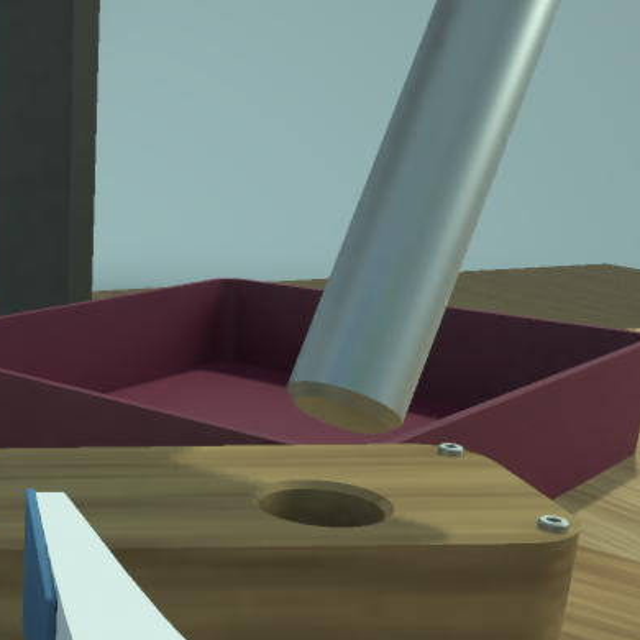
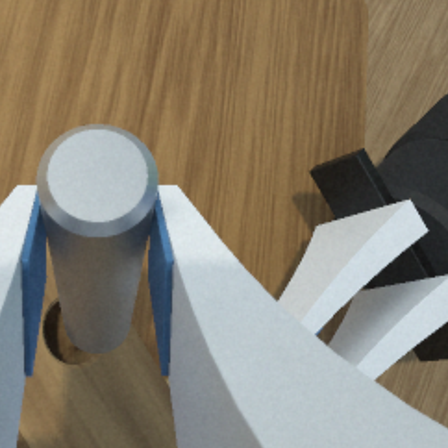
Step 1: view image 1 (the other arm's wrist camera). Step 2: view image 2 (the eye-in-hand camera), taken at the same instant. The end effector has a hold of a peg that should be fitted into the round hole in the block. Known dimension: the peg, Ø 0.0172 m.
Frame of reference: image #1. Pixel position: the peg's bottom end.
x=339, y=415
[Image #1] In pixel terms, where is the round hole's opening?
x=321, y=502
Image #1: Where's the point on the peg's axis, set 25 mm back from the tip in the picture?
x=398, y=261
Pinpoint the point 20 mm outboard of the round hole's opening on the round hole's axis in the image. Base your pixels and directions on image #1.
x=335, y=372
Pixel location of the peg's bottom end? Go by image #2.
x=97, y=321
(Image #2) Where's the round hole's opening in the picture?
x=75, y=330
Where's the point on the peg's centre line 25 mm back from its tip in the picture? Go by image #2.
x=97, y=299
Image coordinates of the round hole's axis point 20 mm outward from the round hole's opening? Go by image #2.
x=116, y=322
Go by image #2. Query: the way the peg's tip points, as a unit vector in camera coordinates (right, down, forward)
[-0.02, 0.37, 0.93]
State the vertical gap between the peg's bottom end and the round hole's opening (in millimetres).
13
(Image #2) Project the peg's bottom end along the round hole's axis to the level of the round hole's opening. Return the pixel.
x=70, y=326
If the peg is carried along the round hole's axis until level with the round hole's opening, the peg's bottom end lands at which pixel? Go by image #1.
x=330, y=500
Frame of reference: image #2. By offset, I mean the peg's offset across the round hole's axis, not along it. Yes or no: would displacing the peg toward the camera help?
No
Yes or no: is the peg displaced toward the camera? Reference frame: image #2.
Yes
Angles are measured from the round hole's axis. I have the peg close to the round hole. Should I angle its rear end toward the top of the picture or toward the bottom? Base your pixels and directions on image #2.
Bottom
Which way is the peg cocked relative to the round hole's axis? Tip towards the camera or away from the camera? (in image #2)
away
